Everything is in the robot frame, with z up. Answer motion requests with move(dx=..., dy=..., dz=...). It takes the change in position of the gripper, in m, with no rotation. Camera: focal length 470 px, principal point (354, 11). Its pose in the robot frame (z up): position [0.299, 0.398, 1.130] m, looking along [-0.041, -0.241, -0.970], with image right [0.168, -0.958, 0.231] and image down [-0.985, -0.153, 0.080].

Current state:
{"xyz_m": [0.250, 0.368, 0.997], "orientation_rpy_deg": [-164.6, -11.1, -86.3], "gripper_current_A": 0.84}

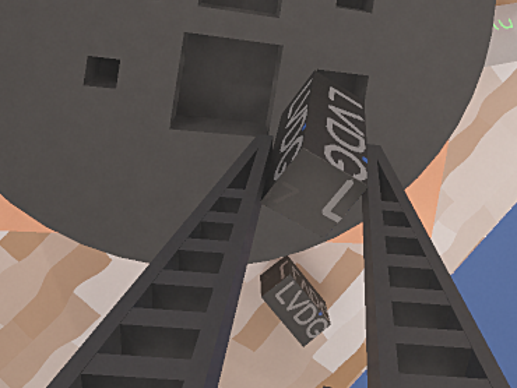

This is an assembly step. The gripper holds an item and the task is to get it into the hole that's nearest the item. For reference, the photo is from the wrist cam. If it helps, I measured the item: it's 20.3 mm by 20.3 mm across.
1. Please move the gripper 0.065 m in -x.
move(dx=-0.065, dy=0.000, dz=0.000)
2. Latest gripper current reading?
0.84 A
